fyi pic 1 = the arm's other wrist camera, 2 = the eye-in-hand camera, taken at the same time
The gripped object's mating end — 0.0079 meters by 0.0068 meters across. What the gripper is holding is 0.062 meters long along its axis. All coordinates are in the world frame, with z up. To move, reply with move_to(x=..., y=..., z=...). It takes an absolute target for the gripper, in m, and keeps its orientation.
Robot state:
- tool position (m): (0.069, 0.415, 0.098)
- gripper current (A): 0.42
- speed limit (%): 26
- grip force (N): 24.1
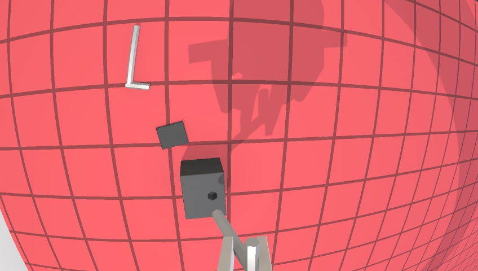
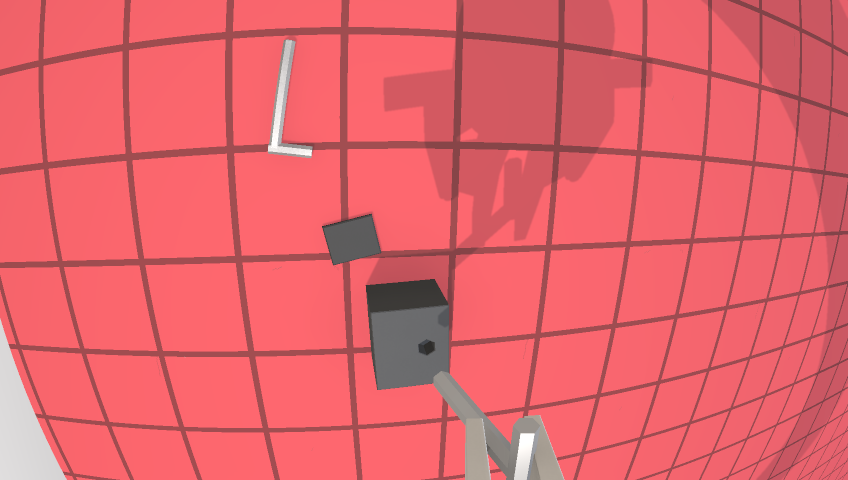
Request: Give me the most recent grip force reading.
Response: 24.1 N
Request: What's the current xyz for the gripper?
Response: (0.069, 0.415, 0.098)
